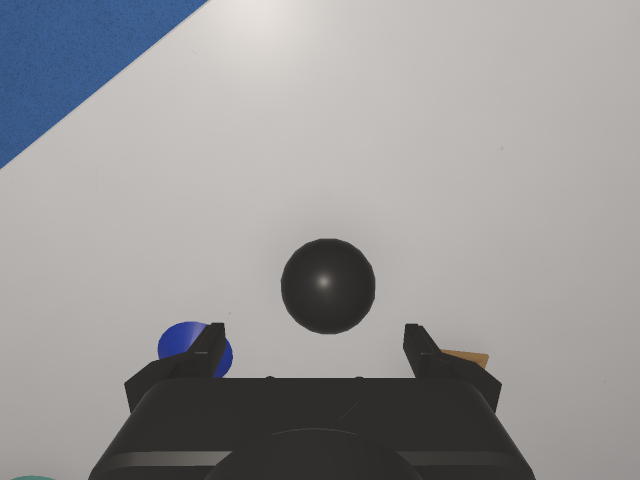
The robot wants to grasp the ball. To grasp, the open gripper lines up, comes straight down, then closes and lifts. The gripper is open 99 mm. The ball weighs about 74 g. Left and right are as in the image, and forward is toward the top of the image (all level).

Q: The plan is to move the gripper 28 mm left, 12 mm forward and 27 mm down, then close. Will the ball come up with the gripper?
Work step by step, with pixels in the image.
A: Open fingertips: [192, 293] and [349, 294]
Their height above the table: 40 mm
Way in: a finger hits the ball at [354, 309].
Answer: No.

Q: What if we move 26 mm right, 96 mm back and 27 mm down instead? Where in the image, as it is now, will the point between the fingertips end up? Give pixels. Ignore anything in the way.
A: [351, 426]

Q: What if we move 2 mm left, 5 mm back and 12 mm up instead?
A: [311, 356]

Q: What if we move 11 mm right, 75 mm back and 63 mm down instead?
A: [329, 368]

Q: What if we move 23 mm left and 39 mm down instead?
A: [281, 301]
